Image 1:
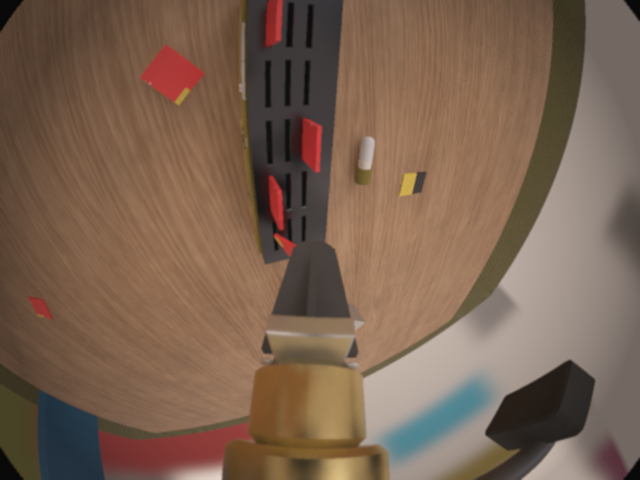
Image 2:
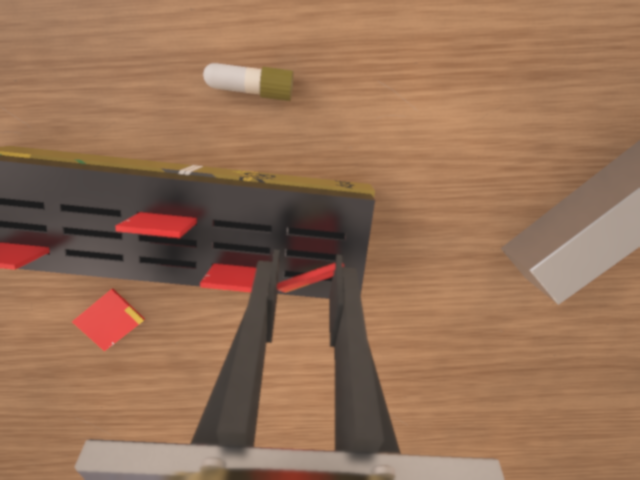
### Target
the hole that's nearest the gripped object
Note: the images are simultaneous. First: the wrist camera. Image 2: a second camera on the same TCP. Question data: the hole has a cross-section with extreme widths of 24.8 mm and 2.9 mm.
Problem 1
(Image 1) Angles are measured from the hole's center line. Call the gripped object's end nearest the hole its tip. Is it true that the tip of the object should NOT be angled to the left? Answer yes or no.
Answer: yes
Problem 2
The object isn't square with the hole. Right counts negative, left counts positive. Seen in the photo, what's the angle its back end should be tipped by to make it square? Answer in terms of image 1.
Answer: 27°
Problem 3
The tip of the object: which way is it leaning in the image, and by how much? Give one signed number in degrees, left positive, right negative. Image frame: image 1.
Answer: 27°
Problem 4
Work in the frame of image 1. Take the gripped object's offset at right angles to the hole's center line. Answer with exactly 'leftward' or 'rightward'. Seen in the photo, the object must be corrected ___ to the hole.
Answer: leftward
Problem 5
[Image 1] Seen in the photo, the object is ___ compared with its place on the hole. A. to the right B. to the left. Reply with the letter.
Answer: A
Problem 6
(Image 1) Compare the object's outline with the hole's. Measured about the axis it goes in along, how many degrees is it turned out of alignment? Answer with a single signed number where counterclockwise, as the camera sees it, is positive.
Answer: +25 degrees
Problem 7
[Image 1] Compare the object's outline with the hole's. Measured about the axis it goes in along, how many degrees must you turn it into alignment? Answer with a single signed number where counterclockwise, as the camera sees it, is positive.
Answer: -25 degrees
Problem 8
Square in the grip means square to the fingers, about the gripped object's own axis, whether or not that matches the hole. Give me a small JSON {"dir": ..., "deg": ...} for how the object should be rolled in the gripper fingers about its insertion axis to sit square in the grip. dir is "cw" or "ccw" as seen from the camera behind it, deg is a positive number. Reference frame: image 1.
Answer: {"dir": "cw", "deg": 23}
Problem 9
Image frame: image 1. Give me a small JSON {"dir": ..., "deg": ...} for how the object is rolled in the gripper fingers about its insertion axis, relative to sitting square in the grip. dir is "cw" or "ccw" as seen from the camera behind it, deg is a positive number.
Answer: {"dir": "ccw", "deg": 23}
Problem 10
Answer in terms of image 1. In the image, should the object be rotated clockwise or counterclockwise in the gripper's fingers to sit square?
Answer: clockwise
